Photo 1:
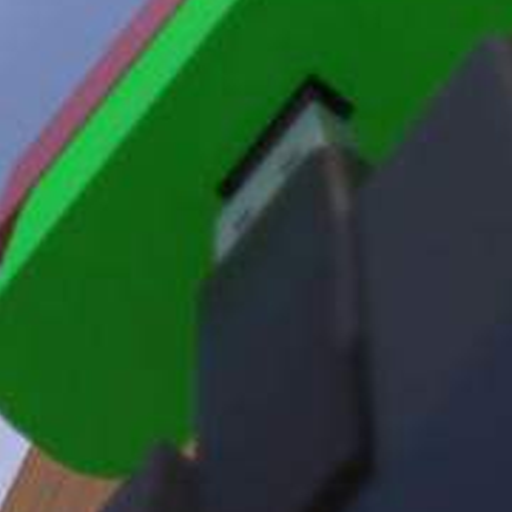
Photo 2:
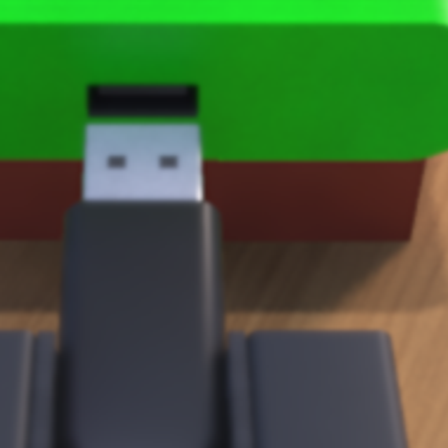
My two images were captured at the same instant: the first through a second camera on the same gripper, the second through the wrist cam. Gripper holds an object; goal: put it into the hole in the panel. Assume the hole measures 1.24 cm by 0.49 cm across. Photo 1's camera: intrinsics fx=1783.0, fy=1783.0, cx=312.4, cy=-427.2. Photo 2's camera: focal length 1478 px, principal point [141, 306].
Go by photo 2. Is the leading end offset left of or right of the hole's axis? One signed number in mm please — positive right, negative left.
0.0

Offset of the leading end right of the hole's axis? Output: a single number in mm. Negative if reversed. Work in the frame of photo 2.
0.0

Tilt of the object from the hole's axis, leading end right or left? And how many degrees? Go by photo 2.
Right, 0.1 degrees

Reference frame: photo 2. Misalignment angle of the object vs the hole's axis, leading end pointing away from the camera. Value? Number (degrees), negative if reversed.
-3.0

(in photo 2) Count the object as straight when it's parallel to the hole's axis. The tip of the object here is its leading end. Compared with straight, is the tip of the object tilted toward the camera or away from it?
The tip is tilted 3.0° toward the camera.

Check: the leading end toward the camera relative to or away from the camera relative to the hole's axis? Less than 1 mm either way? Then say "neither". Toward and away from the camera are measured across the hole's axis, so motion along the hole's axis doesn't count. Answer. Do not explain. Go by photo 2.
neither

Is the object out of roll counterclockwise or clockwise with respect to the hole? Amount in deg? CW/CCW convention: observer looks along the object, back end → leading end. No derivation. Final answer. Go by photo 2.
0.0 degrees

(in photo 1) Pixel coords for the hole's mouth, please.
[285, 150]

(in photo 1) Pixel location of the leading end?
[287, 178]

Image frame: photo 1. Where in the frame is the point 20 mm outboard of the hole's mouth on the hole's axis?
[288, 252]

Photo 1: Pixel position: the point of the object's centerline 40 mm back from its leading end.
[323, 475]

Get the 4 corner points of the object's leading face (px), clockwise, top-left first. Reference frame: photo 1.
[313, 98], [360, 134], [260, 257], [213, 222]

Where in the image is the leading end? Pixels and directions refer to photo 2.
[142, 138]

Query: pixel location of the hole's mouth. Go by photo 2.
[142, 101]

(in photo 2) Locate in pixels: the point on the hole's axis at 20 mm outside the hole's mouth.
[142, 230]

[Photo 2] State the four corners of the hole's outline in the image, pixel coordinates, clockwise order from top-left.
[85, 83], [199, 83], [198, 118], [86, 117]

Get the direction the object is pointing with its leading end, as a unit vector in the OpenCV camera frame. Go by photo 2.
[0.00, -0.78, 0.63]

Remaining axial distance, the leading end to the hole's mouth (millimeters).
6.2 mm

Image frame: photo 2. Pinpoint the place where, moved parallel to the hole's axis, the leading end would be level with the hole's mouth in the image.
[142, 101]

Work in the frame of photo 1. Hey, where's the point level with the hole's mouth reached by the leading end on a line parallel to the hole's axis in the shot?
[286, 150]

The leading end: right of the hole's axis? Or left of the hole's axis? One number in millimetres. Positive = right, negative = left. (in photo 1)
0.0

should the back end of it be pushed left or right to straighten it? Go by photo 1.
left

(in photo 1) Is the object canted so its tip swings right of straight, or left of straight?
Left
